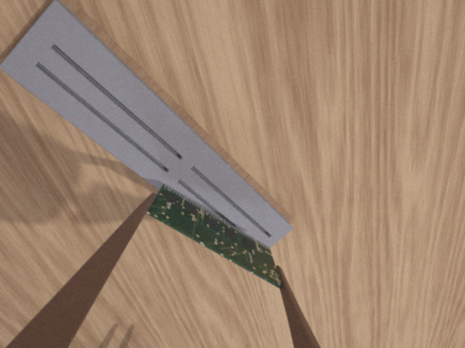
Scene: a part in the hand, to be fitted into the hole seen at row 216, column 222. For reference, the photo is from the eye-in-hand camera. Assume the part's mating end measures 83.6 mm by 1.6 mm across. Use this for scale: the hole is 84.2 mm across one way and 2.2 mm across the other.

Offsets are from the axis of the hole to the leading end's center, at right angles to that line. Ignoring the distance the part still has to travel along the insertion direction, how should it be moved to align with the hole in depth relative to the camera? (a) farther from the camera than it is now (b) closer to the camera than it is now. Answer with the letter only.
a

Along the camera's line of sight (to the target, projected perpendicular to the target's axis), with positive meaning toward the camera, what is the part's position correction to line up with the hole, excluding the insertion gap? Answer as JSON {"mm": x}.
{"mm": -8.3}

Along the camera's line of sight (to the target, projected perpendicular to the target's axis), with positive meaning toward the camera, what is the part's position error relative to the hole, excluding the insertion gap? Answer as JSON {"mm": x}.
{"mm": 8.3}

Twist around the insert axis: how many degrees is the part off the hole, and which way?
12°, counterclockwise

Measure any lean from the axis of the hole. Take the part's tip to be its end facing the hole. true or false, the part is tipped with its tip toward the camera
false

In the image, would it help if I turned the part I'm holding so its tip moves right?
No

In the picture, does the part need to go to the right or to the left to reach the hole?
It needs to go to the right.

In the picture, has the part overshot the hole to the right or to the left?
It has overshot to the left.

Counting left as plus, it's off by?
3.0 mm
